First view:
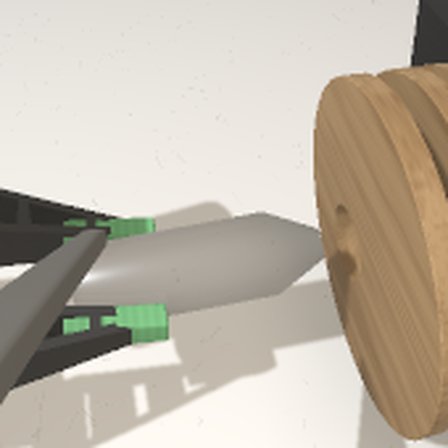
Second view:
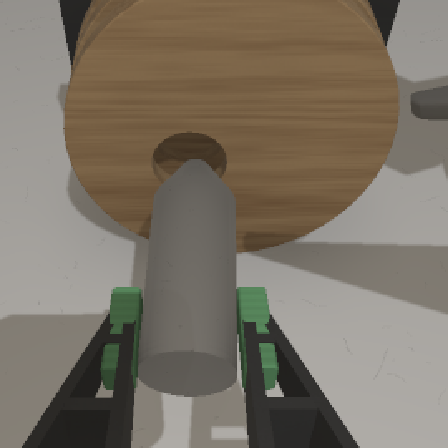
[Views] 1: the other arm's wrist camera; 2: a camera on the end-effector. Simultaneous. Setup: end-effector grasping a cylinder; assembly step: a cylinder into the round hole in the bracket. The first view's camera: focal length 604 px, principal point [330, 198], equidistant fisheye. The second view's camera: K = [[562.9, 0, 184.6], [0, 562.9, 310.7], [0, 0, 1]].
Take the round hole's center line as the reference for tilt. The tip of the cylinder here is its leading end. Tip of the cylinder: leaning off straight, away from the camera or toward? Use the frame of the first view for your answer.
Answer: Toward

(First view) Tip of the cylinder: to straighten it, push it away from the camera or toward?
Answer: Away

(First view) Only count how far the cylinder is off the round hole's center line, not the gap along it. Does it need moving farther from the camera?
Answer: Yes.

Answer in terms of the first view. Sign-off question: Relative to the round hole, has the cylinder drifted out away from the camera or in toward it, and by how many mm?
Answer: In toward the camera, 5.5 mm

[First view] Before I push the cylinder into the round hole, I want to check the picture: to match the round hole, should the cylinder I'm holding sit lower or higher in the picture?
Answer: lower

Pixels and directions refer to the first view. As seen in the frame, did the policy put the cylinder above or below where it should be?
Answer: Above

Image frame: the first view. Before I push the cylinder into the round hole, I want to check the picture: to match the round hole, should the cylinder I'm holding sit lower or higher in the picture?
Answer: lower
